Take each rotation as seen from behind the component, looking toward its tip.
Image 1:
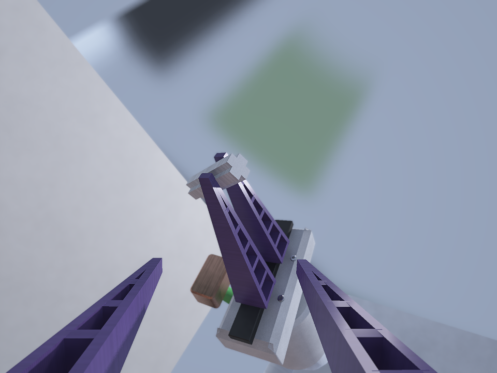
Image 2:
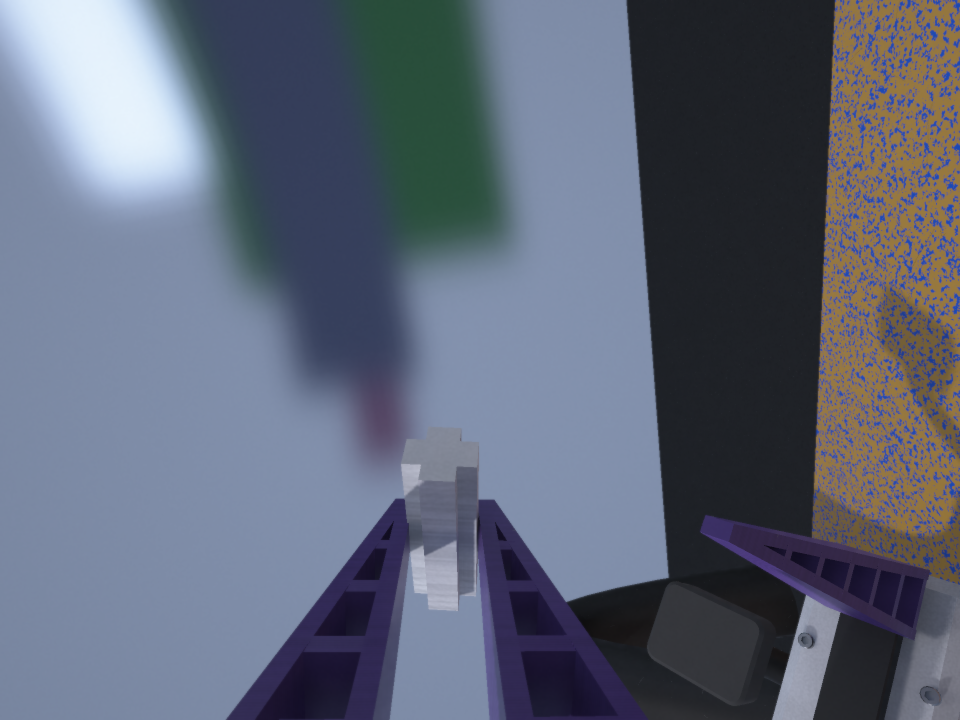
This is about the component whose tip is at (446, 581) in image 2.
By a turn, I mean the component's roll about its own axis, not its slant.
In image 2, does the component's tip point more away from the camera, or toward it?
away
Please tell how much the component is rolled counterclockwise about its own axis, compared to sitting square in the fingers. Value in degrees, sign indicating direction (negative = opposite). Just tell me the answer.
-5
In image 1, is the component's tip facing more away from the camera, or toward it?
toward
